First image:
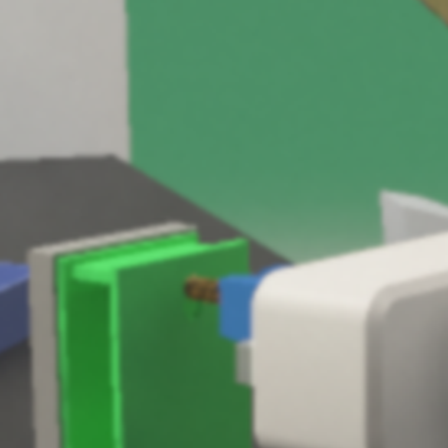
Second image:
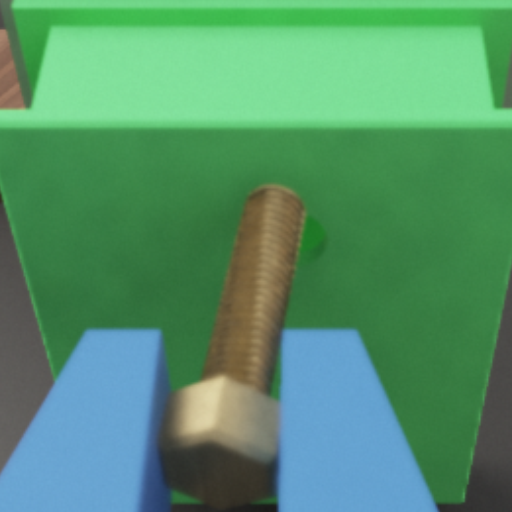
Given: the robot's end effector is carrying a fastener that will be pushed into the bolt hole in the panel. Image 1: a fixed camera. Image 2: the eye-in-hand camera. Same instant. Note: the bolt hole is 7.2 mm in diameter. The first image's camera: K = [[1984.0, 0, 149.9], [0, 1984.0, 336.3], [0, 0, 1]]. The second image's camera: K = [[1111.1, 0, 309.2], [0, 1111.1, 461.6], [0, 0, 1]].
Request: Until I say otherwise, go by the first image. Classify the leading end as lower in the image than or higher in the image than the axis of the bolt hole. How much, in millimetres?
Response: 4 mm higher
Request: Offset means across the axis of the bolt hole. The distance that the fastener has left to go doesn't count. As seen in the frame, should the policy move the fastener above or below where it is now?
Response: Below
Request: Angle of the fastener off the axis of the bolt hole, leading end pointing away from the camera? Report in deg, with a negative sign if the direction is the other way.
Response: +7.2
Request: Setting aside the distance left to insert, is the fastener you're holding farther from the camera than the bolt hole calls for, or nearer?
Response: Nearer
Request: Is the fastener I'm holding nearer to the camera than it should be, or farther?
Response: It's nearer than it should be.
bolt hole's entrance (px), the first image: [193, 305]
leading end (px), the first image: [191, 287]
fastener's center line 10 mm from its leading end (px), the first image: [218, 292]
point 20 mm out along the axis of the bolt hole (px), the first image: [254, 314]
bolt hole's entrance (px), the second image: [291, 240]
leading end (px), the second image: [275, 207]
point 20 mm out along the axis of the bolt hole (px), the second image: [288, 396]
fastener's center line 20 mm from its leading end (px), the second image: [240, 365]
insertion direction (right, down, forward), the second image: [0.00, -0.81, 0.59]
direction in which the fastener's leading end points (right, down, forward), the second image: [0.13, -0.80, 0.59]
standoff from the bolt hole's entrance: 1 mm
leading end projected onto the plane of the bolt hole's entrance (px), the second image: [275, 201]
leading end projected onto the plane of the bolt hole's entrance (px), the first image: [189, 287]
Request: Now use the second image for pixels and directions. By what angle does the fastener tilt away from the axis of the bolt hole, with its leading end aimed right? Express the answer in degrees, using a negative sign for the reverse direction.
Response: +7.4
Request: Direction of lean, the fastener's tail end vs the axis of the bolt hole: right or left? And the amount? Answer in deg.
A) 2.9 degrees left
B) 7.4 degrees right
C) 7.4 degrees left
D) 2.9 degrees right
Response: C
